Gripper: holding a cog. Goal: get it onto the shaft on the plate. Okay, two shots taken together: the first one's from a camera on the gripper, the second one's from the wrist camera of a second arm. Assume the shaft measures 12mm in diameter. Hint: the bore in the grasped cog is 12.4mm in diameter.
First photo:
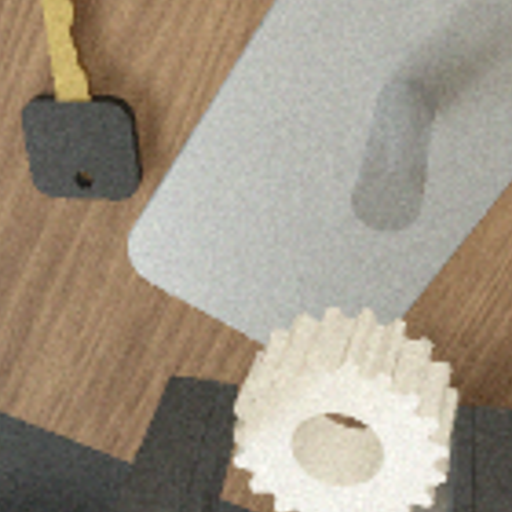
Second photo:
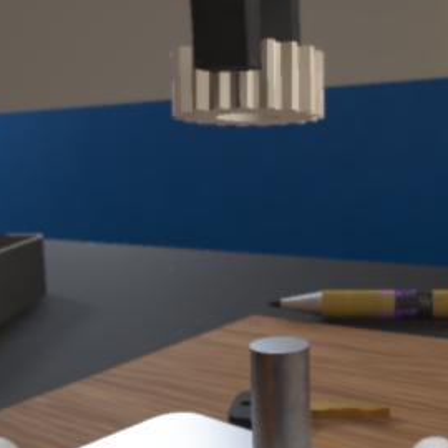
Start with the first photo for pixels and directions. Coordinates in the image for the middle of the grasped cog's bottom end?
(355, 393)
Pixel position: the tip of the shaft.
(386, 202)
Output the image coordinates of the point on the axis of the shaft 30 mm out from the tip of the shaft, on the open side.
(366, 302)
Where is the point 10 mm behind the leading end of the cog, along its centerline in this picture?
(340, 440)
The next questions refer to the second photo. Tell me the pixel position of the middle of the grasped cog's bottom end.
(248, 117)
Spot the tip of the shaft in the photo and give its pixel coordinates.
(279, 344)
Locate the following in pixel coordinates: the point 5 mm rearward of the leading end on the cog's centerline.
(248, 91)
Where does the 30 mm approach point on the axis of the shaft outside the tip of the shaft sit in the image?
(275, 195)
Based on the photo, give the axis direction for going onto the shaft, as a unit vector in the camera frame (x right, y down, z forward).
[0.02, 0.99, 0.11]
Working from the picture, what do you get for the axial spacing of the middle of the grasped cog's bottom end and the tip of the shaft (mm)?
45
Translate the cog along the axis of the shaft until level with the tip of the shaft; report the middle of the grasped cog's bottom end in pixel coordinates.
(255, 344)
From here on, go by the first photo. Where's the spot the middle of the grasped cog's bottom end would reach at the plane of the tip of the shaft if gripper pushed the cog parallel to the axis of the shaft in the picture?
(387, 226)
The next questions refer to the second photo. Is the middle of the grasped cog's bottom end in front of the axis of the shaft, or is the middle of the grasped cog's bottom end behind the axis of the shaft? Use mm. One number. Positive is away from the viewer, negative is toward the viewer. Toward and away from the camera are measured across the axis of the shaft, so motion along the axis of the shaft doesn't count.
1
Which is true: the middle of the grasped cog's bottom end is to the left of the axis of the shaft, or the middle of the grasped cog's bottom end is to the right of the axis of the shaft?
left
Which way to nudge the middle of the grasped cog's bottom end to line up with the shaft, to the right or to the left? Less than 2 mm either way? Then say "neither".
right
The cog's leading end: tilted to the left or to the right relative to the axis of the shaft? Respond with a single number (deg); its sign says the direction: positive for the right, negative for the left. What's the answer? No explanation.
-1
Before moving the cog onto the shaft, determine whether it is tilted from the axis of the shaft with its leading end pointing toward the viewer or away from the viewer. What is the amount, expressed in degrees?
4° toward
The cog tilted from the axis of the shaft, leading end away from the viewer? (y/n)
no
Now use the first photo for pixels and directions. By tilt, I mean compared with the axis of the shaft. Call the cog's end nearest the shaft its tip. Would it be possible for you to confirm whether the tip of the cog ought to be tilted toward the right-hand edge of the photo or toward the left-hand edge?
It ought to be tilted toward the left-hand edge.
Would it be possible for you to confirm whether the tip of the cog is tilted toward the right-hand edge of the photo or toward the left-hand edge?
It is tilted toward the right-hand edge.
